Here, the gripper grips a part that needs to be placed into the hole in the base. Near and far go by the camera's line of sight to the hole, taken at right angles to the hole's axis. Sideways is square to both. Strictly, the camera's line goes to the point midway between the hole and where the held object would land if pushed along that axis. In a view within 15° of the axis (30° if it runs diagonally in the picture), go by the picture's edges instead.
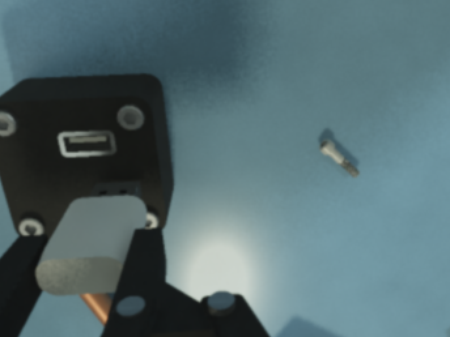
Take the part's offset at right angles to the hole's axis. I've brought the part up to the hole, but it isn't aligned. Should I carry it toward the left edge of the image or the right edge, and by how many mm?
The left edge, 12.8 mm
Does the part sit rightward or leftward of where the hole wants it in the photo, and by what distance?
Rightward, 12.8 mm
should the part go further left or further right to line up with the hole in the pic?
further left
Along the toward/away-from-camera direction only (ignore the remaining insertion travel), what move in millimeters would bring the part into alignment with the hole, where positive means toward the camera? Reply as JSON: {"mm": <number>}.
{"mm": 6.7}
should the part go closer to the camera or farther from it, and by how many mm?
closer to the camera, 6.7 mm
